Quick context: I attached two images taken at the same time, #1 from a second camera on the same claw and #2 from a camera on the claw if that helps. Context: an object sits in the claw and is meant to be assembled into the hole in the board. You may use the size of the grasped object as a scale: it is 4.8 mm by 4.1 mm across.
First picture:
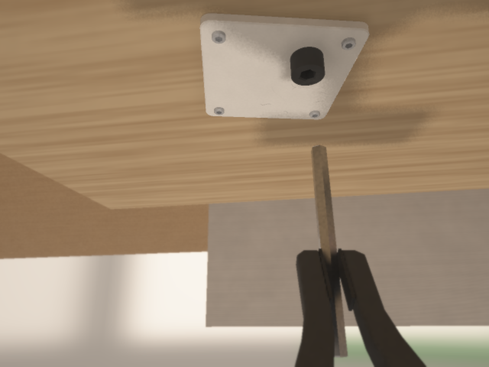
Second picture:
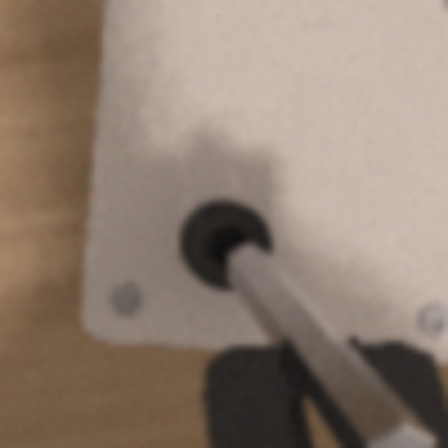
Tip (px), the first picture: [318, 148]
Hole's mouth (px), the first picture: [307, 75]
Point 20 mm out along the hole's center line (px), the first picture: [312, 131]
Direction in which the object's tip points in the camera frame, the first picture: [0.00, -0.91, 0.42]
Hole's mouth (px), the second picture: [228, 246]
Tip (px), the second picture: [248, 266]
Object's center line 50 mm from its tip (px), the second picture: [375, 429]
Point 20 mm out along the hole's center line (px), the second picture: [254, 262]
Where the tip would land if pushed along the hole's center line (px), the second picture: [215, 245]
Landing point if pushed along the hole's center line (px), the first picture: [312, 75]
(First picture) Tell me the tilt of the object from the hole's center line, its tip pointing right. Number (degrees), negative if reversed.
-1
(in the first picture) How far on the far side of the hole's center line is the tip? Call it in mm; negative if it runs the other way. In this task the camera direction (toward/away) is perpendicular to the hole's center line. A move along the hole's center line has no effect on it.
0.4
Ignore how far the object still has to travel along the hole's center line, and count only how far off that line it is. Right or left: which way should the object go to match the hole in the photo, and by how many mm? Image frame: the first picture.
Left, 1.5 mm
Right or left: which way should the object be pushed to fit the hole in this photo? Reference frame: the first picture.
It should be pushed to the left.
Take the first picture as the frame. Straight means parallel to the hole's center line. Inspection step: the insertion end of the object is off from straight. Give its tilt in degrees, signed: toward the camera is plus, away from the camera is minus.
-6°
